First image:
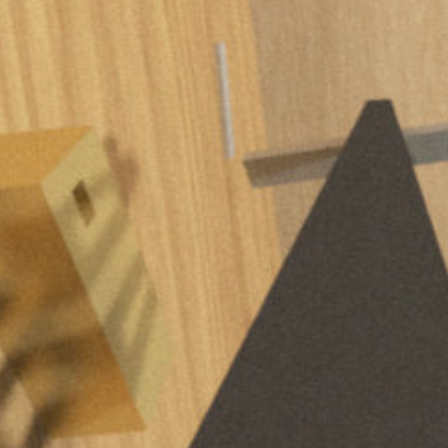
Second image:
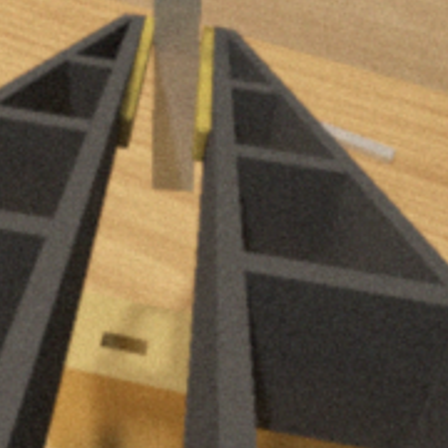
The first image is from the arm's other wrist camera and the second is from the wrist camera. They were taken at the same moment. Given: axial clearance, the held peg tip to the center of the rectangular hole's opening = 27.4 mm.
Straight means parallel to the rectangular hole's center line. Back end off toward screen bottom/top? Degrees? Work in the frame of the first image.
Toward screen top, 2°
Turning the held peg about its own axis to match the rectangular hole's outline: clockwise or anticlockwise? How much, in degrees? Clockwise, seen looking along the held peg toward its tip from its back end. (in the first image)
clockwise, 2 deg
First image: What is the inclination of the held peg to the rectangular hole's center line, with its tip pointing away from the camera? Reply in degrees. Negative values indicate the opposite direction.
+8
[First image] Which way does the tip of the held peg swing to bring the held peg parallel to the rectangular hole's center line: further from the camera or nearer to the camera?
nearer
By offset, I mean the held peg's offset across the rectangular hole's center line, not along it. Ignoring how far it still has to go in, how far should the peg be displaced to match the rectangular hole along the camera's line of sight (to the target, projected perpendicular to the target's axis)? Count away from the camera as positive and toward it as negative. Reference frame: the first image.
-10.8 mm
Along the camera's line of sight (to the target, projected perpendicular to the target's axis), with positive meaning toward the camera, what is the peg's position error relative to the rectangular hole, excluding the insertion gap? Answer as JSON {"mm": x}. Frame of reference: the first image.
{"mm": -10.8}
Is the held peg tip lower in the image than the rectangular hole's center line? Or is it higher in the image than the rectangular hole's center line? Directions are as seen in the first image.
higher
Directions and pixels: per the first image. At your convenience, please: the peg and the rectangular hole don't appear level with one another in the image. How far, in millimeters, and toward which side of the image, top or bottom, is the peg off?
Toward the top, 3.1 mm
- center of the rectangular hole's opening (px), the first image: [84, 203]
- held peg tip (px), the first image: [247, 170]
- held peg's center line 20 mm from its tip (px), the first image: [341, 157]
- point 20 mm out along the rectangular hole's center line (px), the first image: [191, 192]
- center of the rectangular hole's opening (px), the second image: [124, 343]
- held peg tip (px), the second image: [173, 187]
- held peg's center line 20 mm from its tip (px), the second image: [175, 91]
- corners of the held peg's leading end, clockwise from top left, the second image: [155, 183], [191, 186], [191, 192], [154, 189]
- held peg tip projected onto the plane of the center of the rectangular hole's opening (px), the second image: [153, 305]
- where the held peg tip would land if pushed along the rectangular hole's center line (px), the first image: [116, 183]
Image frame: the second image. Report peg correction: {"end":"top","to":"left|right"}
{"end":"top","to":"right"}
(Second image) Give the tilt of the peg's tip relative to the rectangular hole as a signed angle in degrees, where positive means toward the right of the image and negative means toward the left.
+7°
